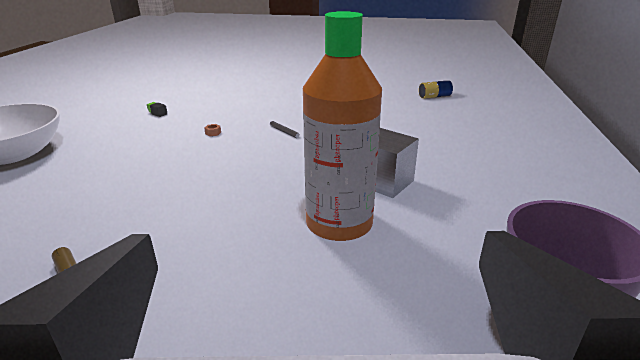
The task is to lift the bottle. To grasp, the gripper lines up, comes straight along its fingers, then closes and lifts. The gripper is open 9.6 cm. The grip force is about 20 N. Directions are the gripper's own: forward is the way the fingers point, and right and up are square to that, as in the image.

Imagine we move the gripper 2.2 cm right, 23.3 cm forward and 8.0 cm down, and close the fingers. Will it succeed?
Yes

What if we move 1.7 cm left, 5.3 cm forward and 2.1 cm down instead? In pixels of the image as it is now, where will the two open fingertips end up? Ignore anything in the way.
[165, 210] and [392, 208]

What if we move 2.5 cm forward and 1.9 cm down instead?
[187, 248] and [449, 245]

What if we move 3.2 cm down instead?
[173, 327] and [464, 324]

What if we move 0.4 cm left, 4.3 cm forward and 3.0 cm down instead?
[194, 239] and [425, 237]

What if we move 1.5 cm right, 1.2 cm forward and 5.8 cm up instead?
[183, 38] and [567, 36]

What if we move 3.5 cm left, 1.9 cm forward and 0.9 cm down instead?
[75, 236] and [356, 233]

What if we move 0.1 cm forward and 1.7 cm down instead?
[165, 292] and [471, 289]
